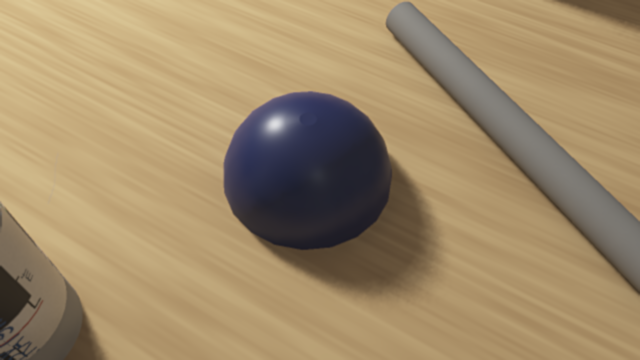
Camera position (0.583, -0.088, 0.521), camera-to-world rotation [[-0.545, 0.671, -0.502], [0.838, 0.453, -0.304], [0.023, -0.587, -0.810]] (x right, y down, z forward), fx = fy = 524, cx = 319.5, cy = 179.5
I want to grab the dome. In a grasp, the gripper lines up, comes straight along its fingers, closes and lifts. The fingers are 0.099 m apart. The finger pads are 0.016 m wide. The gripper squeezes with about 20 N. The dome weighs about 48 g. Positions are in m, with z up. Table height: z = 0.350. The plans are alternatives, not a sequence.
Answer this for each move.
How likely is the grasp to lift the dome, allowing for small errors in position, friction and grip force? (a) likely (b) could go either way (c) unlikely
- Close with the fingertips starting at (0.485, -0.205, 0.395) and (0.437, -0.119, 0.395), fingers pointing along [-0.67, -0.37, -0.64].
c
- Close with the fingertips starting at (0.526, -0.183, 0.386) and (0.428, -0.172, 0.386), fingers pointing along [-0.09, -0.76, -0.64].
c
